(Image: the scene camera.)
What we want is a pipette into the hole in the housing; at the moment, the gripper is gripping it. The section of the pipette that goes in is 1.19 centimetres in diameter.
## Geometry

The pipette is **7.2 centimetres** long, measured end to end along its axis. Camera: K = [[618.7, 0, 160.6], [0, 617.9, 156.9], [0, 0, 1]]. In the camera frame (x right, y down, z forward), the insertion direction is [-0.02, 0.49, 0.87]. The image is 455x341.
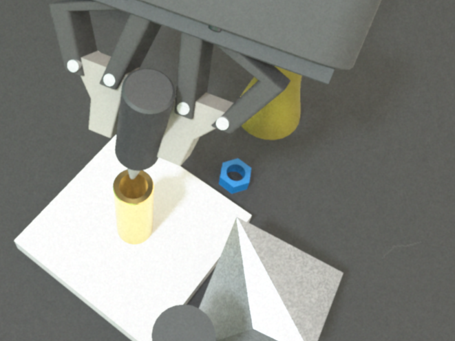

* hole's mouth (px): (133, 186)
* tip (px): (132, 176)
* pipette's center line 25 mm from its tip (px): (137, 151)
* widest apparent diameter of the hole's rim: 29 px
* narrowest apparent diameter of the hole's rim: 25 px
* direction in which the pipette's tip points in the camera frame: [-0.12, 0.44, 0.89]
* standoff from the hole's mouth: 6.5 mm
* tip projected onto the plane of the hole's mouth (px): (132, 183)
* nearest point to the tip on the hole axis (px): (133, 179)
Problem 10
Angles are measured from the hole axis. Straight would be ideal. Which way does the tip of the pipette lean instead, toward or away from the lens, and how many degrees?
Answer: Away from the lens, 3°
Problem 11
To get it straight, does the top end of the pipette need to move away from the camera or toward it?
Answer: Away
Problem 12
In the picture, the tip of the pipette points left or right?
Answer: left
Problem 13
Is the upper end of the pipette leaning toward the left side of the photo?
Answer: No
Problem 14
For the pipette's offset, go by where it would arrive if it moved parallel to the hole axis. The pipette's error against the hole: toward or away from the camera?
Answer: Away
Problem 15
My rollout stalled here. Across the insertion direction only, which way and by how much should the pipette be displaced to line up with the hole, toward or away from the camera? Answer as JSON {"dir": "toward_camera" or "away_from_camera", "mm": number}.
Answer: {"dir": "toward_camera", "mm": 1.4}
